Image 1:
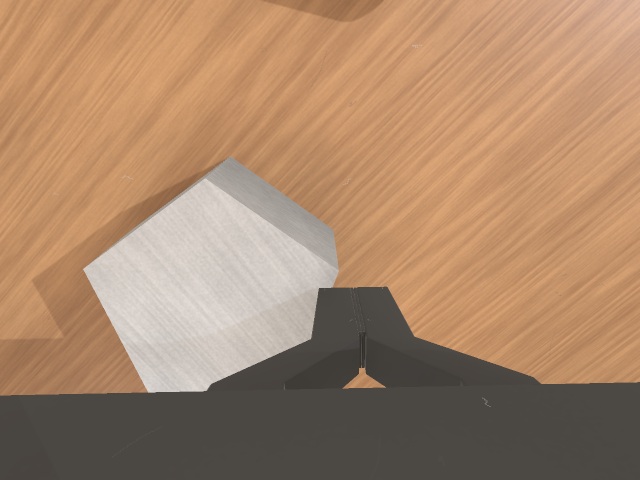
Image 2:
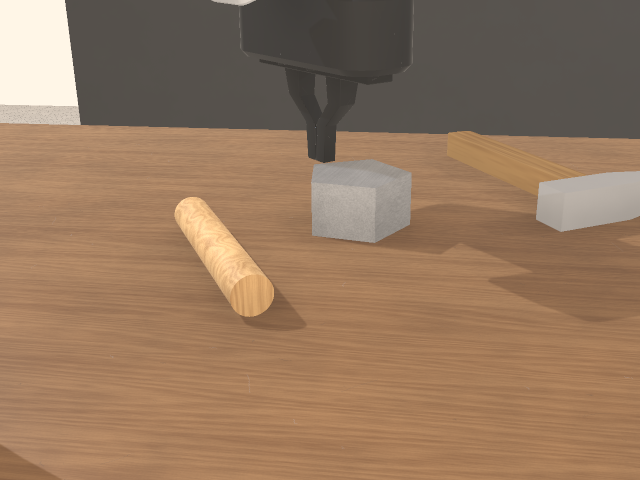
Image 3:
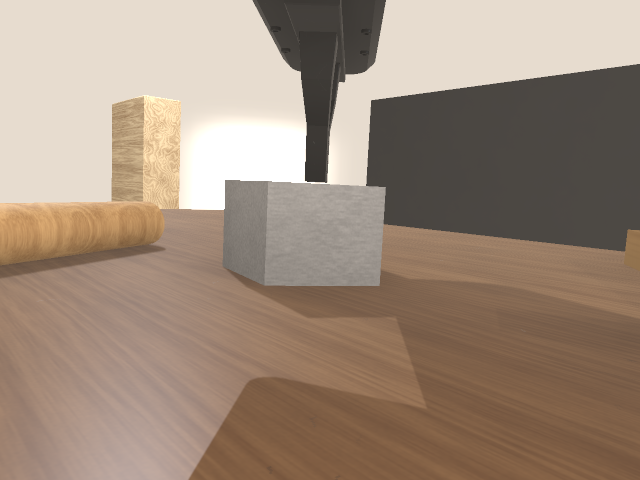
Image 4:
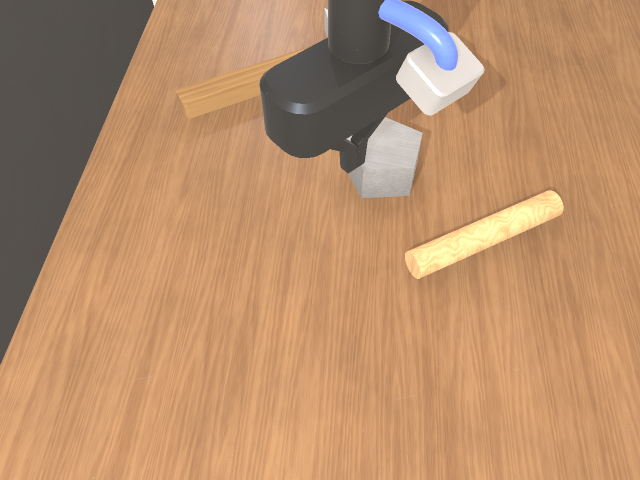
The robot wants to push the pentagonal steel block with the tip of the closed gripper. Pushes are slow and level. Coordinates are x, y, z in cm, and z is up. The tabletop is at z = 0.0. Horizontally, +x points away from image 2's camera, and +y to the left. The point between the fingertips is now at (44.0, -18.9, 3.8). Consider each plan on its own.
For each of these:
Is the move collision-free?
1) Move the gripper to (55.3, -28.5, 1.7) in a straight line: Yes
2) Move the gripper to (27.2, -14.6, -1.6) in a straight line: No
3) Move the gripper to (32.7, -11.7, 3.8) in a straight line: Yes
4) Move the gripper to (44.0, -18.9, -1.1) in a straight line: No
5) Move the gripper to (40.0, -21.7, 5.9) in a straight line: Yes
